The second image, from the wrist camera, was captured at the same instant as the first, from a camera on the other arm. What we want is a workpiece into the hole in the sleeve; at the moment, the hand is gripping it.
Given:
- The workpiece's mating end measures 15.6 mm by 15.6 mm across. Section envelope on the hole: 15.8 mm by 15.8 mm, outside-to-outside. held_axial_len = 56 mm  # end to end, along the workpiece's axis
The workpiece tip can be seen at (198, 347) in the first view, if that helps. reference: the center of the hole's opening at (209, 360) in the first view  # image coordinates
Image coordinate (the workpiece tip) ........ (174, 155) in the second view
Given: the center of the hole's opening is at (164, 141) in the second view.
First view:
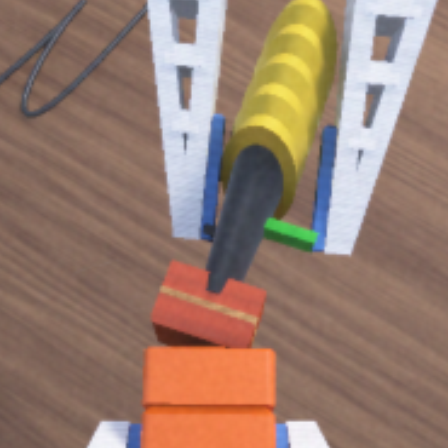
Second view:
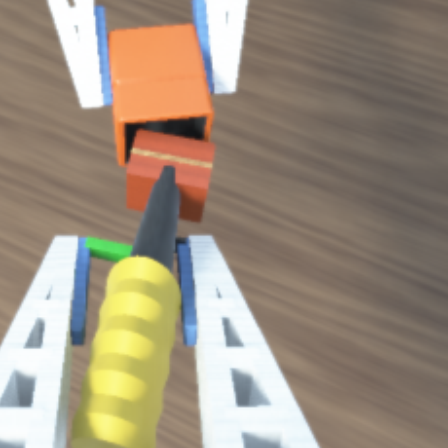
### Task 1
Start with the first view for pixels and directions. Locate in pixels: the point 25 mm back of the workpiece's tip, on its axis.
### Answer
(247, 210)
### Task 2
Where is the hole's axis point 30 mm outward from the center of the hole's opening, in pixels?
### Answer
(211, 185)
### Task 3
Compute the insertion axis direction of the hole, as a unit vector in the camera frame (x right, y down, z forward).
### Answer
[-0.01, 0.95, -0.32]
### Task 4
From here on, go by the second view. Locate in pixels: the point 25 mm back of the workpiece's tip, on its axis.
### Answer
(149, 270)
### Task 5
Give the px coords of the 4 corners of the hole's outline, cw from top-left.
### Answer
(125, 124), (205, 116), (199, 156), (126, 163)
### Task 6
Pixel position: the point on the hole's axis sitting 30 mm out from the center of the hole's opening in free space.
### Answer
(186, 284)
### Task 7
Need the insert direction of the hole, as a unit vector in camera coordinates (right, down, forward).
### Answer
[-0.11, -0.82, 0.57]
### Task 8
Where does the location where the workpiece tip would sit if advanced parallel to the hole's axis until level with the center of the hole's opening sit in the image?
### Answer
(172, 144)
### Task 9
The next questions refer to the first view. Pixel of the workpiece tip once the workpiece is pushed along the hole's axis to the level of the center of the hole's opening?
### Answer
(198, 362)
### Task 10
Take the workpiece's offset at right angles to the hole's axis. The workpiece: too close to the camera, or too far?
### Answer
Too far
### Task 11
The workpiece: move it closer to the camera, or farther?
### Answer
Closer
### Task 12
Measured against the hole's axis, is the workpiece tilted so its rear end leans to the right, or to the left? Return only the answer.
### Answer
Right
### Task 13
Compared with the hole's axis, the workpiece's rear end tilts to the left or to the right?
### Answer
Right
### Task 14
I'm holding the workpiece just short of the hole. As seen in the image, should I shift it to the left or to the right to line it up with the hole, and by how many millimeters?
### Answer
To the right, 1.8 mm
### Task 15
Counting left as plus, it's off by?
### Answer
1.8 mm
